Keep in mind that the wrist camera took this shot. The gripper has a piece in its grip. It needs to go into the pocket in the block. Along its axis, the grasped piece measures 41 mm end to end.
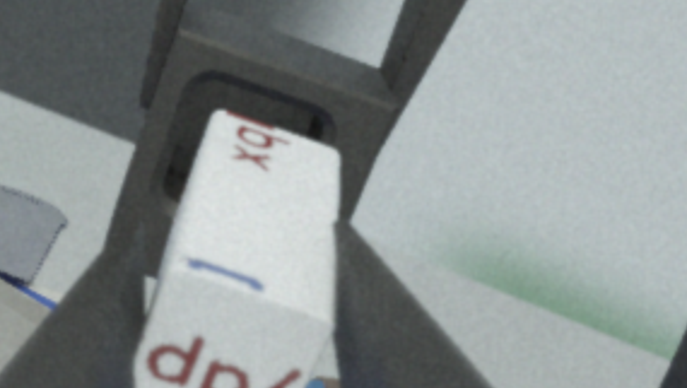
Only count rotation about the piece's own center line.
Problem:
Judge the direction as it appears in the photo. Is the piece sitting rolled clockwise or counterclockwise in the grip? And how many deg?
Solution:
Clockwise, 19 deg

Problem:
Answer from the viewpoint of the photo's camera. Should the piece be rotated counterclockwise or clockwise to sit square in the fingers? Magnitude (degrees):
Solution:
Counterclockwise, 19 deg

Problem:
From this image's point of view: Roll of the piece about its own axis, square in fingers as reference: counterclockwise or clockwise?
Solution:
Clockwise
